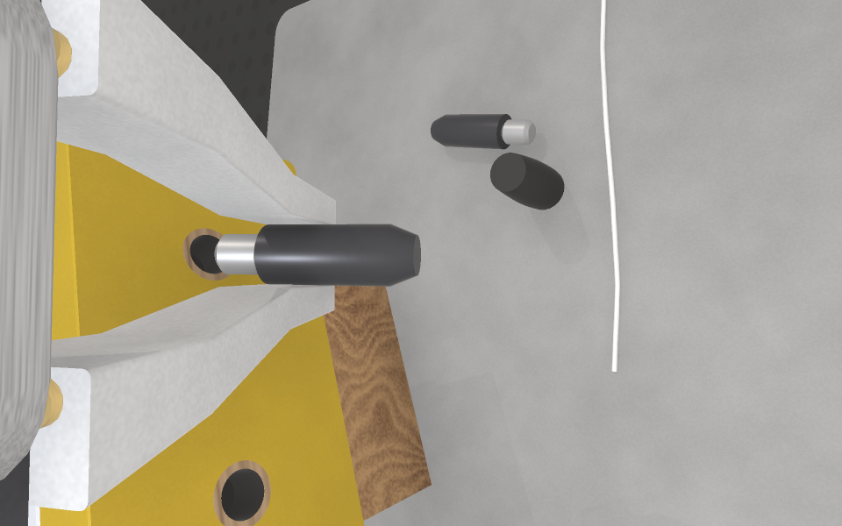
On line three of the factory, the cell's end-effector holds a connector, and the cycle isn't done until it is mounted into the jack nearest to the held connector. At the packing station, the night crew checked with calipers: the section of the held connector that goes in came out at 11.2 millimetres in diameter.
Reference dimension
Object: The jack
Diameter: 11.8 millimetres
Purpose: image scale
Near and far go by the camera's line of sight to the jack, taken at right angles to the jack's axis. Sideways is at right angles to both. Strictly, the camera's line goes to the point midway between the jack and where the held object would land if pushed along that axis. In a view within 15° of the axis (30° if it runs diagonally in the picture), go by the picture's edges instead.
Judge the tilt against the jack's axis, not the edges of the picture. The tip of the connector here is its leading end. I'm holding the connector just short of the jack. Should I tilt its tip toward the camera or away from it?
Away from the camera.
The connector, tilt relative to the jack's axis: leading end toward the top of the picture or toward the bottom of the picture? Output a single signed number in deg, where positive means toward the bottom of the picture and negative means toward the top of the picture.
-30
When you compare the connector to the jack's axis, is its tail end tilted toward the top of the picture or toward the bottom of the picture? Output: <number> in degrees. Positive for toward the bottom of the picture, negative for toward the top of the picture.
30
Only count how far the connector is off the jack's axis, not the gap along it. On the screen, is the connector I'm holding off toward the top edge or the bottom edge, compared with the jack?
bottom
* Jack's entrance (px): [210, 254]
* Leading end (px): [222, 254]
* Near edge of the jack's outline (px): [195, 264]
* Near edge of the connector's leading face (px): [215, 260]
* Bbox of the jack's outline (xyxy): [189, 234, 230, 273]
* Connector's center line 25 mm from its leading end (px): [307, 254]
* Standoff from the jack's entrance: 4.4 mm
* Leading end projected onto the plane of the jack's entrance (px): [214, 259]
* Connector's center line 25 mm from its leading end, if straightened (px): [276, 218]
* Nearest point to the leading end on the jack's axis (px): [219, 248]
